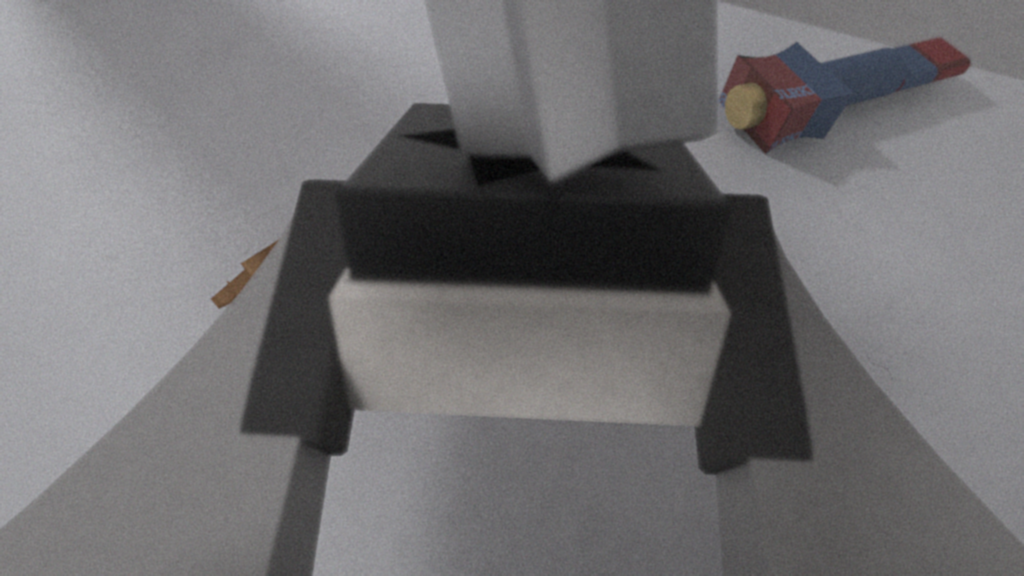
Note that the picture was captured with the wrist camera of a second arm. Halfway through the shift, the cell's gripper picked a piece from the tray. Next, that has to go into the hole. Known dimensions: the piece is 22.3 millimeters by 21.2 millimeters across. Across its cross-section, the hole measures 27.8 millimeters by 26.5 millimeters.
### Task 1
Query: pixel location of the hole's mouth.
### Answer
[534, 140]
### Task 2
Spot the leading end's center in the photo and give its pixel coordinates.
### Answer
[587, 137]
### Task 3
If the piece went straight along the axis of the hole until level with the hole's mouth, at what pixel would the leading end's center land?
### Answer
[585, 162]
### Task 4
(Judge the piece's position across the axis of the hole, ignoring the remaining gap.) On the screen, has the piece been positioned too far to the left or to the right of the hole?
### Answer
It has been positioned too far to the right.
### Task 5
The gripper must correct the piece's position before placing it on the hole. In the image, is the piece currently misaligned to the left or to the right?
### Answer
To the right
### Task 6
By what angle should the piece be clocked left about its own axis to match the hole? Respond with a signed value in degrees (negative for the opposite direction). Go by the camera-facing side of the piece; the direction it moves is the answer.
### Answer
0.5
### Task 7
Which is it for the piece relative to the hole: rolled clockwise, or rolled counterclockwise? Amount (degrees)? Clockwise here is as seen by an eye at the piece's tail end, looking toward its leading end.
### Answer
counterclockwise, 0.5 deg
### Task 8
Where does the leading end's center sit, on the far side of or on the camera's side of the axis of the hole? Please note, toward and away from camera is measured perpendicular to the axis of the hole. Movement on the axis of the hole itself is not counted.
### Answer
camera's side
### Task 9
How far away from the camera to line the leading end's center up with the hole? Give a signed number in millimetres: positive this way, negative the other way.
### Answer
6.5
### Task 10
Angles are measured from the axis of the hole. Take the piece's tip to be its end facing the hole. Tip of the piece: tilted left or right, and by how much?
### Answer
Right by 11.9°
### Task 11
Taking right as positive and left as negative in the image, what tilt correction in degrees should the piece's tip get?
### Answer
-11.9°
